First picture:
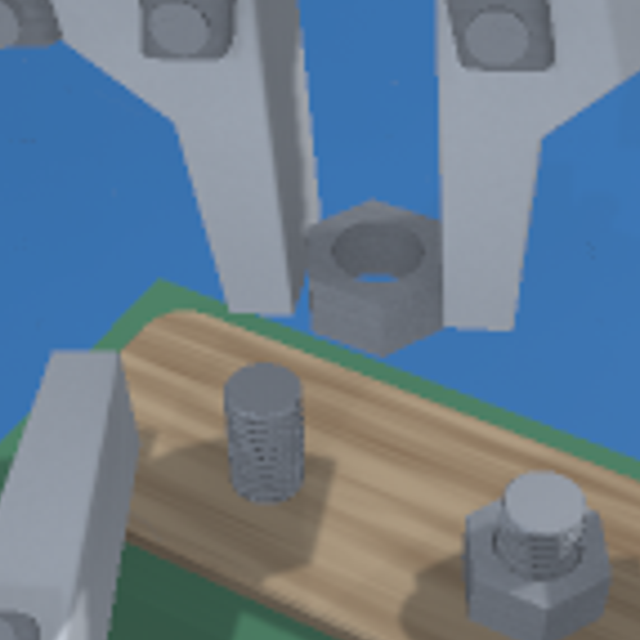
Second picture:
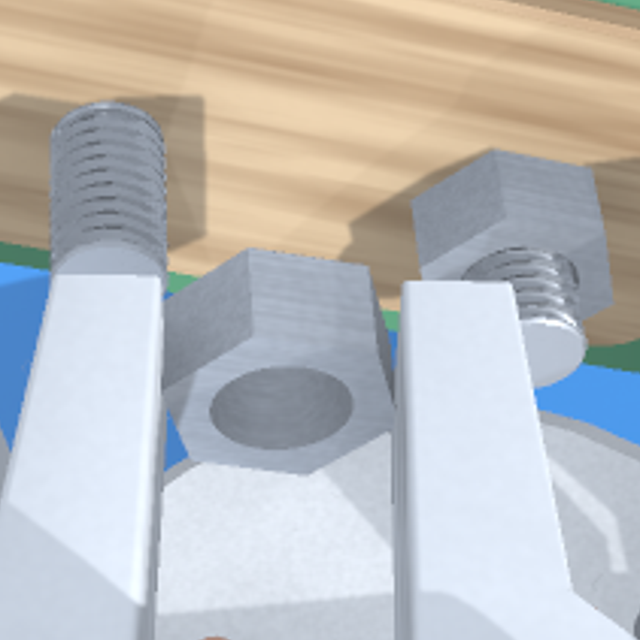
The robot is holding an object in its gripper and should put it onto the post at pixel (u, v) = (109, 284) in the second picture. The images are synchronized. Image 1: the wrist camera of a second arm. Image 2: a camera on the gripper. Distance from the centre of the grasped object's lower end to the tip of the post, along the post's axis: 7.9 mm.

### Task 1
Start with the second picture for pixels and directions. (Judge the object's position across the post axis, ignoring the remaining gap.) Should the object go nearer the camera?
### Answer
No
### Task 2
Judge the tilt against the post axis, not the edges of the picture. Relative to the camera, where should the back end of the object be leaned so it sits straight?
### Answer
Toward the camera
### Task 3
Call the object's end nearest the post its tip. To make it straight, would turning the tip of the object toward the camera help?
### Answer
No
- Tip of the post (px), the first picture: (262, 388)
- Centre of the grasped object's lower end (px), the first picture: (376, 304)
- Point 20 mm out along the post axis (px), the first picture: (254, 228)
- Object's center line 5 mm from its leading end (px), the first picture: (377, 265)
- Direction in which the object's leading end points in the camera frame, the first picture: [0.01, 0.67, 0.74]
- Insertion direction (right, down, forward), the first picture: [0.00, 0.70, 0.72]
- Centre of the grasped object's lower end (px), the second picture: (274, 318)
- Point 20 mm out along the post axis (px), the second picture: (112, 539)
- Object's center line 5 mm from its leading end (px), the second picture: (279, 384)
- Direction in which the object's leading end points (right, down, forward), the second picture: [-0.03, -0.79, 0.61]
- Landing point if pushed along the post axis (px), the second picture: (267, 221)
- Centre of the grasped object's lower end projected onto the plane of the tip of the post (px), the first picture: (375, 363)
